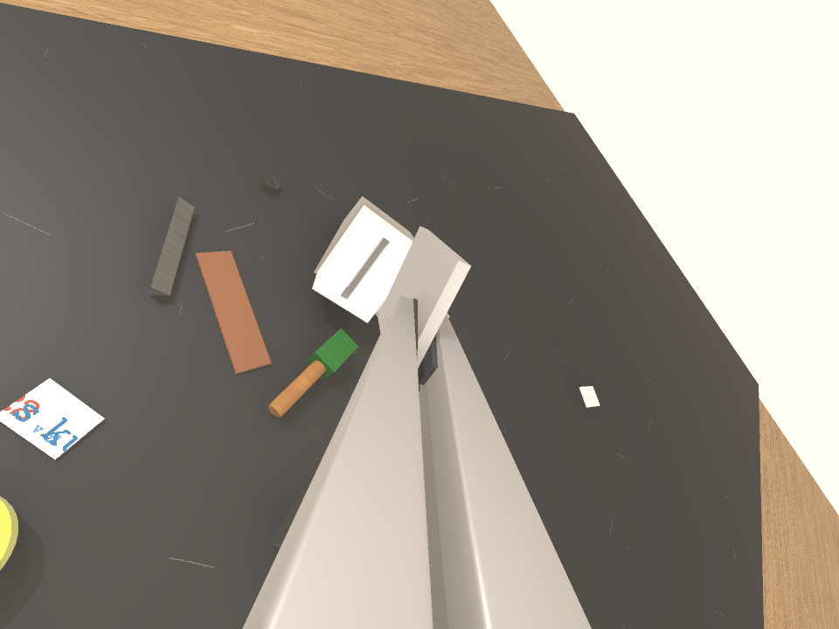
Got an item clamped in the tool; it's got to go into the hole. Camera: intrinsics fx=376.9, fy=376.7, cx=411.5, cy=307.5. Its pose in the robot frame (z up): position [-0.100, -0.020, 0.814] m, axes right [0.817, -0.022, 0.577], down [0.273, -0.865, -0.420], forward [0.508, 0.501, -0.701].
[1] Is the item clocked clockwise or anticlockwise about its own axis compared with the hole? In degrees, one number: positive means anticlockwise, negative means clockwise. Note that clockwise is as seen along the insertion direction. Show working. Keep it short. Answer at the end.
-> Across its leading end, its midline runs from [381, 318] to [424, 227]
Matched to the hole, that would run from [372, 313] to [433, 233]
So it's rolled about 12° anticlockwise
Answer: 12
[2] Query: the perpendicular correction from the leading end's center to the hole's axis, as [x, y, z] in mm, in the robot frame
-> [-7.2, -13.2, -21.4]
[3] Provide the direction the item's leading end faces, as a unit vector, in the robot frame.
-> [0.25, 0.77, -0.59]
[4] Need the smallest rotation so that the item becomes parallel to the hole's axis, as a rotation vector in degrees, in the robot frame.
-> [1, 0, 0]
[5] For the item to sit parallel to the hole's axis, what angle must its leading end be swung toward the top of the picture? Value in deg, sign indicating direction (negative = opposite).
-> 1
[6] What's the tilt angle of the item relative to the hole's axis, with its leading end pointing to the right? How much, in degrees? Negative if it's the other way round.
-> 0
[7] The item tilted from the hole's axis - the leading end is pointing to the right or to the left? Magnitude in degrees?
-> 0°
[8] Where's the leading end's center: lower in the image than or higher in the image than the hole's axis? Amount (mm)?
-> higher, 18.9 mm
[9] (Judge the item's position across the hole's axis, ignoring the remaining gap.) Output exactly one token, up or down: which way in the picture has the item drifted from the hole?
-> up
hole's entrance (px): [364, 269]
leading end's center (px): [402, 274]
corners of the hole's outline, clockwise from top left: [382, 236], [390, 241], [347, 300], [339, 295]
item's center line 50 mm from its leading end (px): [418, 309]
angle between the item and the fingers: 19°
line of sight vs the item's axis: 17°
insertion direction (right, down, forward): [-0.14, -0.37, 0.92]
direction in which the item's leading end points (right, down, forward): [-0.15, -0.35, 0.92]
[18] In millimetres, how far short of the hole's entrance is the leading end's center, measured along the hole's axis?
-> Can't tell exactly at this size: roughly 73 to 101 mm. A closer look would settle it.
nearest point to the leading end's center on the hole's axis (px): [368, 310]
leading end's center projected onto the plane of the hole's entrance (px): [389, 242]
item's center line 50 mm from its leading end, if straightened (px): [417, 311]
